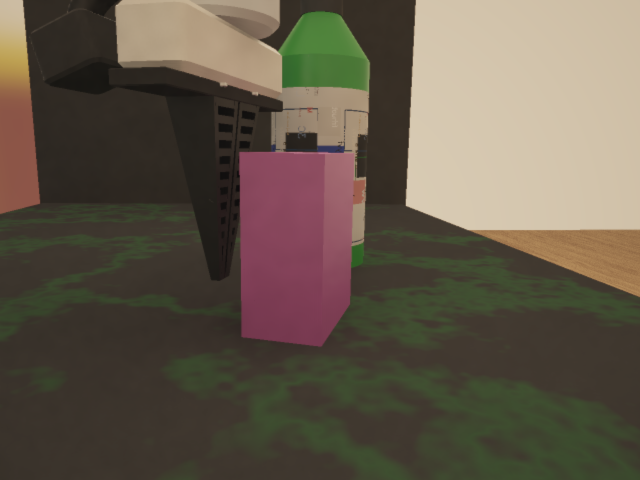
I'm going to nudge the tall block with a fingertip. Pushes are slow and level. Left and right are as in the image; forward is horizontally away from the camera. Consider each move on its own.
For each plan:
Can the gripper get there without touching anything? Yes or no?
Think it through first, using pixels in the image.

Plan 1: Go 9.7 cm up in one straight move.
Path of the gripper's tip: (220, 277) to (216, 68)
Height above the table: 1.6 cm to 11.3 cm
Nothing is in the way.
Answer: Yes

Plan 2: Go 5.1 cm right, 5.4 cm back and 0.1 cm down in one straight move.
Path of the gripper's tip: (220, 277) to (326, 319)
Height above the table: 1.6 cm to 1.5 cm
After 1.9 cm, a finger hits the tall block at (261, 152).
Answer: No

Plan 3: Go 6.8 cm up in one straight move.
Path of the gripper's tip: (220, 277) to (217, 135)
Height above the table: 1.6 cm to 8.4 cm
Nothing is in the way.
Answer: Yes

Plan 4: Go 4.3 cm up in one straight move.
Path of the gripper's tip: (220, 277) to (218, 188)
Height above the table: 1.6 cm to 5.9 cm
Nothing is in the way.
Answer: Yes
